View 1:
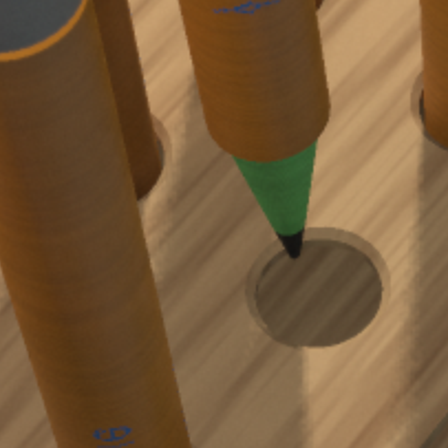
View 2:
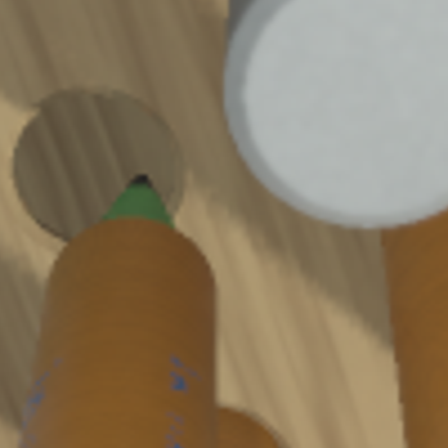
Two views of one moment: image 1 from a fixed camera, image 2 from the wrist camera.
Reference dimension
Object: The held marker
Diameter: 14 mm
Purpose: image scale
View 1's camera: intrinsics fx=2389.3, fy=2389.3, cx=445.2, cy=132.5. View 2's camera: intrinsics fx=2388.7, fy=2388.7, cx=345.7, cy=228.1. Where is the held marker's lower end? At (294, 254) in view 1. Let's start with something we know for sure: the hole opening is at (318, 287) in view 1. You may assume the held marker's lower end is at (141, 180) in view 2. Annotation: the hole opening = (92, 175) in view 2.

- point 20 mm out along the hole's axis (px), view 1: (307, 194)
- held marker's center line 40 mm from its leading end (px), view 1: (256, 51)
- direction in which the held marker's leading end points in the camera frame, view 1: [0.05, 0.58, 0.81]
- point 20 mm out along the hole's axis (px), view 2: (76, 255)
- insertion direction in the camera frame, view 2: [-0.03, -0.37, 0.93]
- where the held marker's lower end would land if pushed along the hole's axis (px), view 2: (142, 174)
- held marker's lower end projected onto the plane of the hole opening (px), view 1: (295, 261)
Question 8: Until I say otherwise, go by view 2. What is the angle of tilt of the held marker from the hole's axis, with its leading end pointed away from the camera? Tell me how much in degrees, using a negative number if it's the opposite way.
1.5
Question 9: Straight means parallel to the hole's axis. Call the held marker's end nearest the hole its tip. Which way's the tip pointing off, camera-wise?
Away from the camera.
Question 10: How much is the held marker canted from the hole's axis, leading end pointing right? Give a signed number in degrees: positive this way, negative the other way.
-1.1
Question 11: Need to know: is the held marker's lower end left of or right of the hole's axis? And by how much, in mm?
right, 4.6 mm
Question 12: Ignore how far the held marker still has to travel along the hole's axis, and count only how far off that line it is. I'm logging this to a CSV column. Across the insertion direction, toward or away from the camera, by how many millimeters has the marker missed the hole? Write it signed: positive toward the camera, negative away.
0.9
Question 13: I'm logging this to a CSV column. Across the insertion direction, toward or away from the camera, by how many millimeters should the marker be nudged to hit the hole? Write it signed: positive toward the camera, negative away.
-0.9
